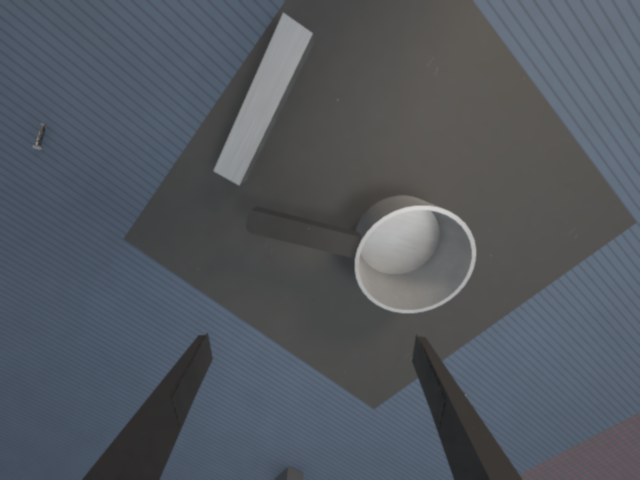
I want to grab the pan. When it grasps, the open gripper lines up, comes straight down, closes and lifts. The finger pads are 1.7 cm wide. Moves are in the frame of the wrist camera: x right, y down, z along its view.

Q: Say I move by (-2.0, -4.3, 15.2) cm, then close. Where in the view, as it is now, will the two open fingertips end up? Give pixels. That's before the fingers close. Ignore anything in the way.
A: (248, 249) and (345, 249)

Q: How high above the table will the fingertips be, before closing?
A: 3.7 cm

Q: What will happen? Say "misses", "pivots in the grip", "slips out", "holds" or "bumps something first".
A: bumps something first
